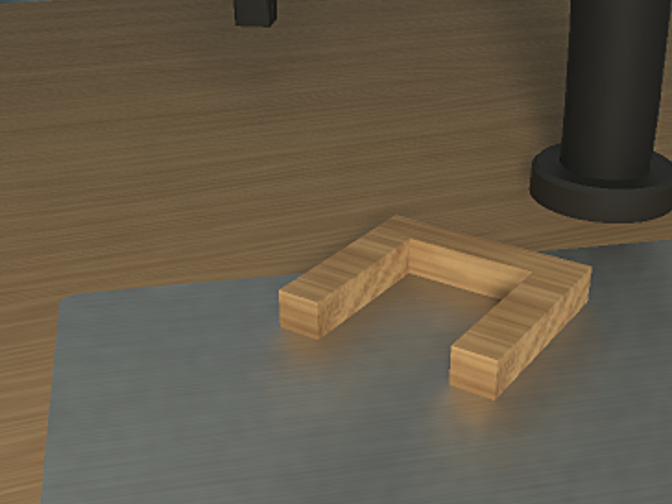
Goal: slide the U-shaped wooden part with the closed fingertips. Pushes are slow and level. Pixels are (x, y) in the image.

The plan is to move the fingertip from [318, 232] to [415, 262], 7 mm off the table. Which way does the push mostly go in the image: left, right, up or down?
right

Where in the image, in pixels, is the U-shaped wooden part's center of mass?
[449, 288]

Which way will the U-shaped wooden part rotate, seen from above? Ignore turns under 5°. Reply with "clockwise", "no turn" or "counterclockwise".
clockwise
